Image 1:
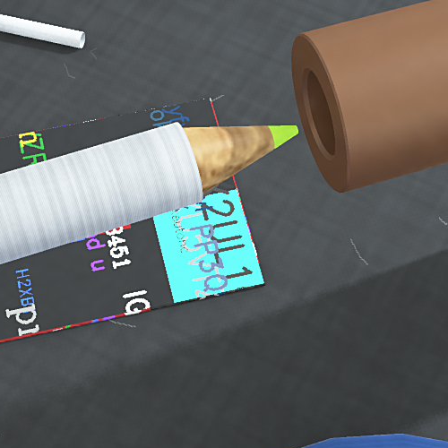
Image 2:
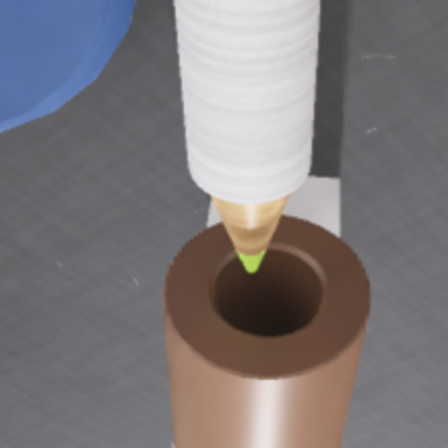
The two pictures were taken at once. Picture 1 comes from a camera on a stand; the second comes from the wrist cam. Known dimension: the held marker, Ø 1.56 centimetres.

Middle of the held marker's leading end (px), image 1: (296, 129)
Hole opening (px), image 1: (318, 114)
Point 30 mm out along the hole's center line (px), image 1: (169, 154)
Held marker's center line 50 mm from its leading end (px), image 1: (42, 206)
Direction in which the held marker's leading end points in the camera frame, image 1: [0.93, -0.30, 0.23]
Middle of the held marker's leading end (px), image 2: (251, 268)
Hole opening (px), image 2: (268, 287)
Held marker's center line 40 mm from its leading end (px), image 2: (248, 43)
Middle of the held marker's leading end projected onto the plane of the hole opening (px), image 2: (250, 290)
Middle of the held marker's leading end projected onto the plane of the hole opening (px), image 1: (323, 122)

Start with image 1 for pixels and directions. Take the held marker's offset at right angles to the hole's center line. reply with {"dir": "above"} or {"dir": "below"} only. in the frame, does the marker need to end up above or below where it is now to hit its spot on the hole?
{"dir": "above"}

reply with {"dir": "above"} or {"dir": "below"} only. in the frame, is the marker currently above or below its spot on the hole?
{"dir": "below"}

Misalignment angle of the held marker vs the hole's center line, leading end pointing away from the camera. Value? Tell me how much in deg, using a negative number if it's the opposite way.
+1

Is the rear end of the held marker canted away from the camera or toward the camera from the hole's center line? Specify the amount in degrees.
Toward, 1 deg

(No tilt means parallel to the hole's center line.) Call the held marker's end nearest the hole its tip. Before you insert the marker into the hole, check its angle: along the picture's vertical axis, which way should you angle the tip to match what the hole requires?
Down

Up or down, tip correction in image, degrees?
Down 2°

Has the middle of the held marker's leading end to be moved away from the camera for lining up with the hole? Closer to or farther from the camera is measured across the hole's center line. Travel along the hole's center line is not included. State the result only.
Yes

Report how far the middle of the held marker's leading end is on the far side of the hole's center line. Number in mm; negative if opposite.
-2.3
